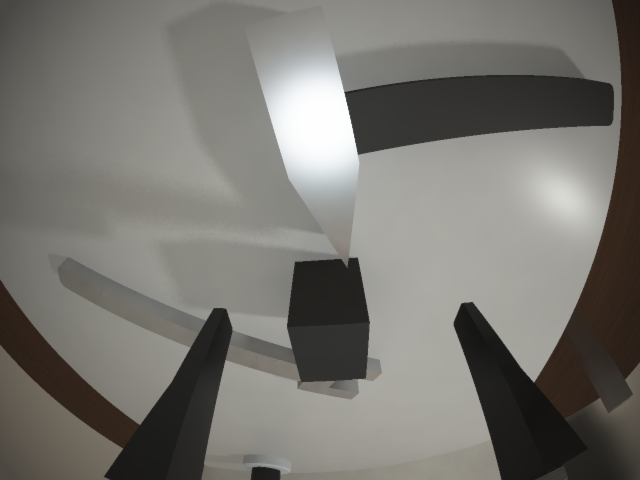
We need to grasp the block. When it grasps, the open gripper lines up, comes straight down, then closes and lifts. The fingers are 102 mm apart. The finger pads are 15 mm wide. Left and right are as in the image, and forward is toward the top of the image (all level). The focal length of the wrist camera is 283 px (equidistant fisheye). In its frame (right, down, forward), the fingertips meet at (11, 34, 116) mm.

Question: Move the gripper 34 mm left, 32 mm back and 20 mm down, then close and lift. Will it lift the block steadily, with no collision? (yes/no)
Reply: yes

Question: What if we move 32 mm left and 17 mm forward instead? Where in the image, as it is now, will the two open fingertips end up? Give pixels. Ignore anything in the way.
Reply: (155, 285) and (398, 287)

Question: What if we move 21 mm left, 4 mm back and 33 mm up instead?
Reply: (165, 379) and (431, 385)

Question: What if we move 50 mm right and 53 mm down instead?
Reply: (338, 252) and (493, 249)

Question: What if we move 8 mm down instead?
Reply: (233, 306) and (451, 301)
